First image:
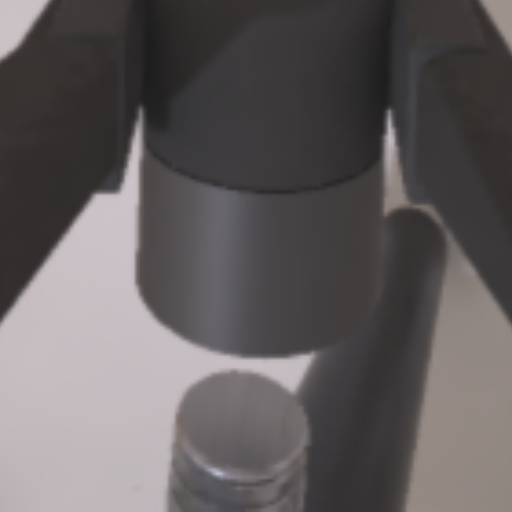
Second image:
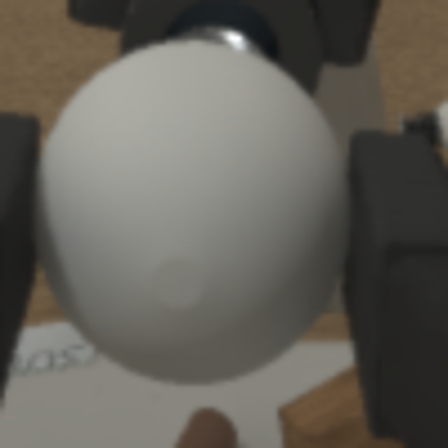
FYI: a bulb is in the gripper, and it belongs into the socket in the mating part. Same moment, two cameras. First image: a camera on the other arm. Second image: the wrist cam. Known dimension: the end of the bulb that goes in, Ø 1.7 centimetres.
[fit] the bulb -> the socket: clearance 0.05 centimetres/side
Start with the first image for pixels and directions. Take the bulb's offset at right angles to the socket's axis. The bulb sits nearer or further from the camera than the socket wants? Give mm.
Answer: Nearer, 1.1 mm.
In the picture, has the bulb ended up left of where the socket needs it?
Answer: Yes
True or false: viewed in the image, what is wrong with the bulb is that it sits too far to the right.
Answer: False
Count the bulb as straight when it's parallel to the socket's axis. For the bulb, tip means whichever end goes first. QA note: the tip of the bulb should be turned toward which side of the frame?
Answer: Left
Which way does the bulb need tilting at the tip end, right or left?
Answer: Left
